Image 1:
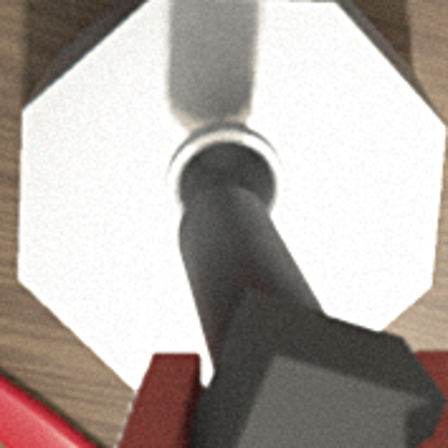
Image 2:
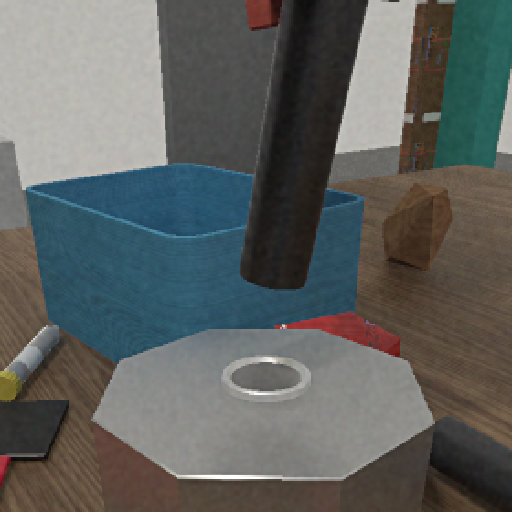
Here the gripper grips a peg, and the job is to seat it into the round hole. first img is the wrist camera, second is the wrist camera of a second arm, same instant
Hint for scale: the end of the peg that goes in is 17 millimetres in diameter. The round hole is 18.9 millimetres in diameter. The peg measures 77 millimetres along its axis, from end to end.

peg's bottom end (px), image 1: (224, 234)
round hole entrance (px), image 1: (226, 189)
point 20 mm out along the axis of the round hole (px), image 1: (225, 231)
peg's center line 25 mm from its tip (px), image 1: (247, 287)
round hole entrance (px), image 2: (266, 373)
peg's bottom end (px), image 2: (272, 276)
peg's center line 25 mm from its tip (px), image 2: (292, 171)
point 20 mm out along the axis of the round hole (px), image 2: (266, 301)
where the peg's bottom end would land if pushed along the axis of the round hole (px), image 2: (270, 370)
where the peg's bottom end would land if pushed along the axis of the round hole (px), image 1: (226, 180)
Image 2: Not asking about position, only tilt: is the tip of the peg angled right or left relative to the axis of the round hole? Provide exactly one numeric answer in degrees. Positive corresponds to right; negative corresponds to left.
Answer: -10
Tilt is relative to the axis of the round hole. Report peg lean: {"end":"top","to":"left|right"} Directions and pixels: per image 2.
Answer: {"end":"top","to":"right"}
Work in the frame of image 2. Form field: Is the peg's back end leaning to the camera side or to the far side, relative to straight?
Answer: The back end leans 2° to the camera side.
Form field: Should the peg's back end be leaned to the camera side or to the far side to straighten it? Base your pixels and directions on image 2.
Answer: The back end should be leaned 2° to the far side.
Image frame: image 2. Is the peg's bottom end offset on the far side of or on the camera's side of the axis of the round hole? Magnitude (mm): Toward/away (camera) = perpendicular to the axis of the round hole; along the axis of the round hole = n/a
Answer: 1.5 mm to the far side
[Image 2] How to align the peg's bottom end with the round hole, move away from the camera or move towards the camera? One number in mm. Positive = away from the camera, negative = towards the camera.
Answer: -1.5
